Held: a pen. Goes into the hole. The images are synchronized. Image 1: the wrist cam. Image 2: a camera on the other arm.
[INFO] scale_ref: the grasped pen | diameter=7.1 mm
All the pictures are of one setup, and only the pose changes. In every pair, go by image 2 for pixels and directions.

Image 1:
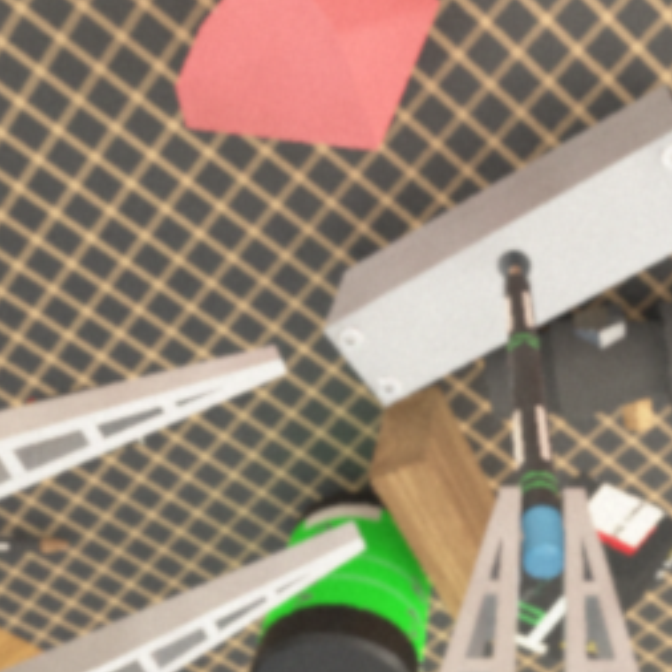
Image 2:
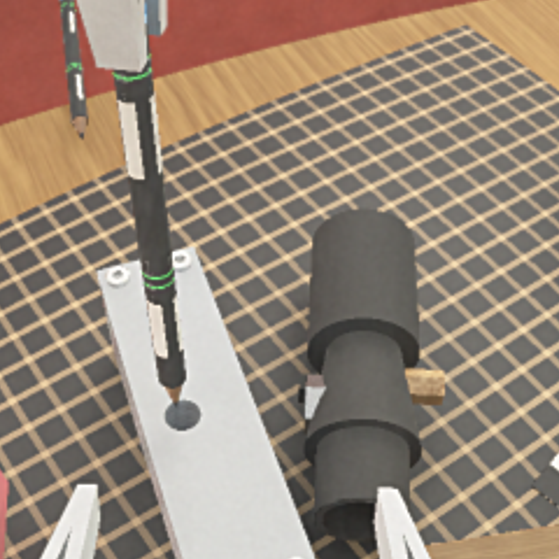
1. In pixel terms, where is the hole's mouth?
(182, 415)

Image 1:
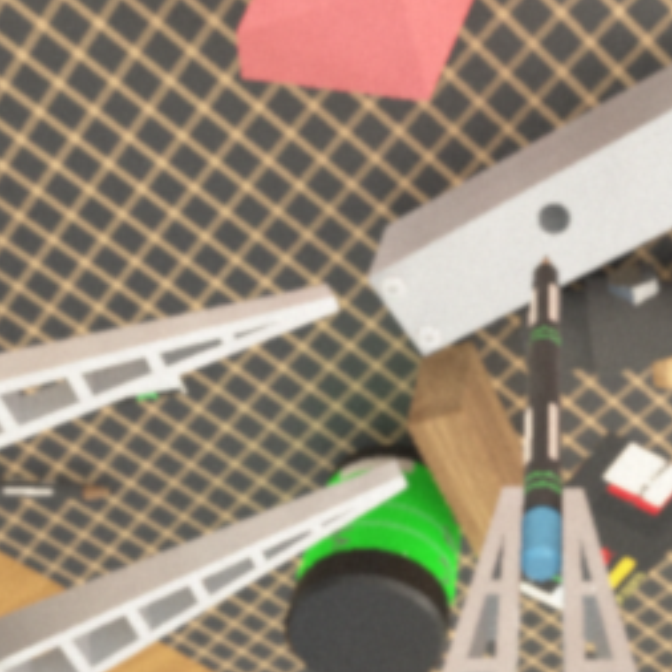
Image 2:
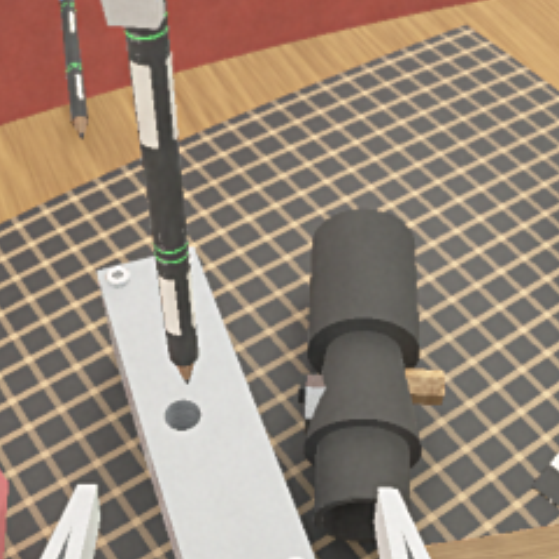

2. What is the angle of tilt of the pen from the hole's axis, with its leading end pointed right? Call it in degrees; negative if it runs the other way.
0

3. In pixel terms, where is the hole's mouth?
(182, 415)

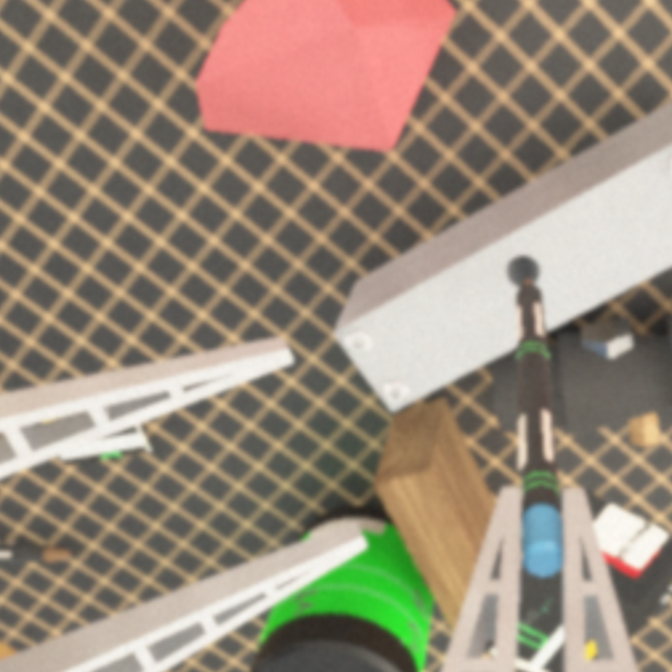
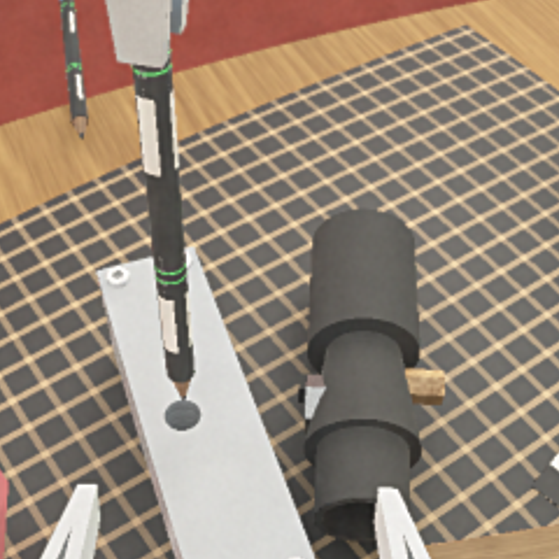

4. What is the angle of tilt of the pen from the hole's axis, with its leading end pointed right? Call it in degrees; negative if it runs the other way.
-1

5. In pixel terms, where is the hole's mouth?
(182, 415)

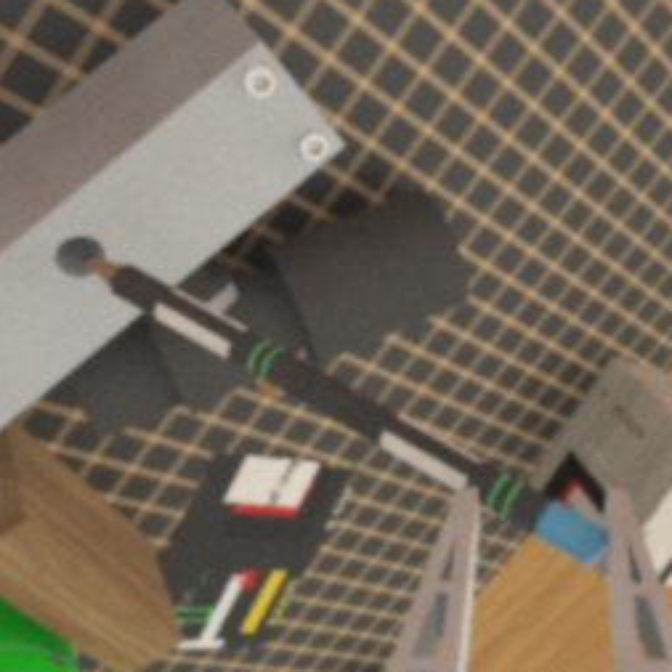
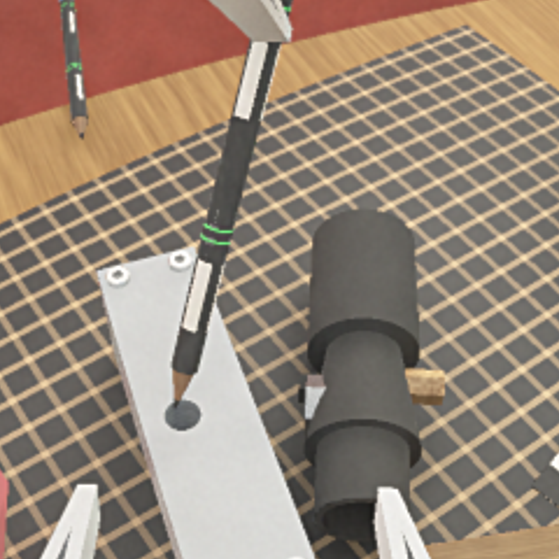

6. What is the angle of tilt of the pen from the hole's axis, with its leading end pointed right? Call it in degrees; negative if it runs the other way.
-19

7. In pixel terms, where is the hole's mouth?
(182, 415)
